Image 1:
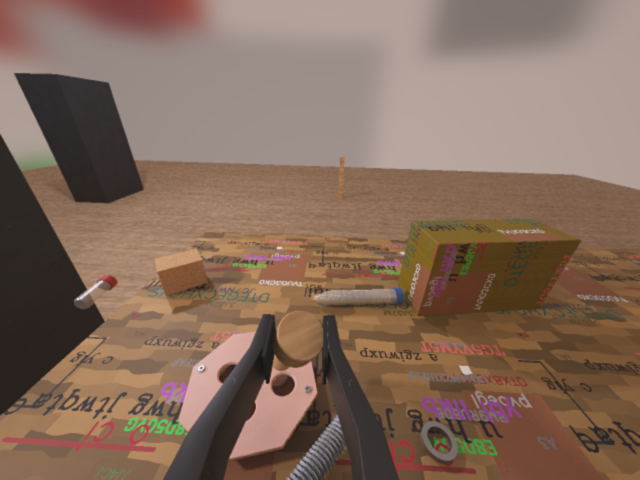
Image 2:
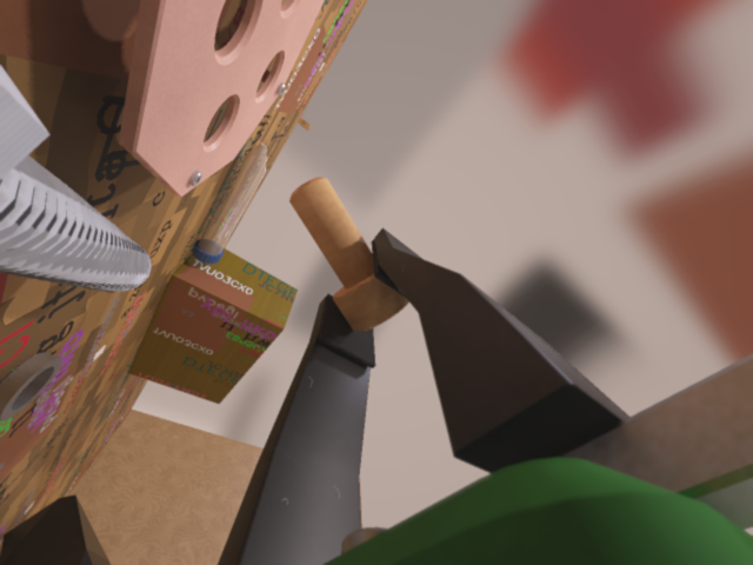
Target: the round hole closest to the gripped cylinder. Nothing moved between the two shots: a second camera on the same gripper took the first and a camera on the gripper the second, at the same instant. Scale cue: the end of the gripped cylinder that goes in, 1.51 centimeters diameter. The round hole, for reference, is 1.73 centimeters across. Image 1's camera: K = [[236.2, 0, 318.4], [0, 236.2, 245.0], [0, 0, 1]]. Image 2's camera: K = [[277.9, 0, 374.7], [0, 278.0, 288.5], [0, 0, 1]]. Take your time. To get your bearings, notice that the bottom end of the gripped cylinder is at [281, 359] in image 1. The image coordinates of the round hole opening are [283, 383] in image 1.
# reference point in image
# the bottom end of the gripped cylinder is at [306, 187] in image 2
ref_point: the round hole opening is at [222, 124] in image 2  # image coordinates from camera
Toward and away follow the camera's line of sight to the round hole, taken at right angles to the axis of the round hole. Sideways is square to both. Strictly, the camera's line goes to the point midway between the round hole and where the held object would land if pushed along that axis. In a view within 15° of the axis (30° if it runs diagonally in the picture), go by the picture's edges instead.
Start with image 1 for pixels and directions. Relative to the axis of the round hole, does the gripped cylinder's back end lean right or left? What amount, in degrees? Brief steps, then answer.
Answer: Tip at [281, 359]
50 mm back along its center line: [301, 334]
If it were straight, that would be at [276, 304]
The difference has a component of 20.9 px right
At about 1.8 px/mm, that's 20.9 / 1.8 = 11.6 mm
Its back end leans asin(11.6 / 50) = 13° that way, so its tip points left
Answer: right, 13°
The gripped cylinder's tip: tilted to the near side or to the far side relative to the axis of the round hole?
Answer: far side
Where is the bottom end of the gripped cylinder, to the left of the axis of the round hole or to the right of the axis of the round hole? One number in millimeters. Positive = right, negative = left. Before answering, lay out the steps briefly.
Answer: Tip at [281, 359], round hole at [283, 383]
Gap along the axis ≈ 29.7 mm
Pushed straight in, it lands at [283, 385]
Its miss has a component of 0.4 px left
Scale that way ≈ 1.36 px/mm
Offset = 0.4 / 1.36 = 0.3 mm
Answer: -0.3
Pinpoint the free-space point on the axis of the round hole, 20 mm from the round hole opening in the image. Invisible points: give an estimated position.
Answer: [282, 366]
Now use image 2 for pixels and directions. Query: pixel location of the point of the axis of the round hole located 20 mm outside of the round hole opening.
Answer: [281, 168]
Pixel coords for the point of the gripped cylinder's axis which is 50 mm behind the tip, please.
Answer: [381, 308]
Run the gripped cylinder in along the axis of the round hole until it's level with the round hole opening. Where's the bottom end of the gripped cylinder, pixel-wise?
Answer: [220, 124]
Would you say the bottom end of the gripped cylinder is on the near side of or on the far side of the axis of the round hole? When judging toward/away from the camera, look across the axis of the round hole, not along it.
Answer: near side
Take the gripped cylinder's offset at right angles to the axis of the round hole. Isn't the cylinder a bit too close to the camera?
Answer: Yes
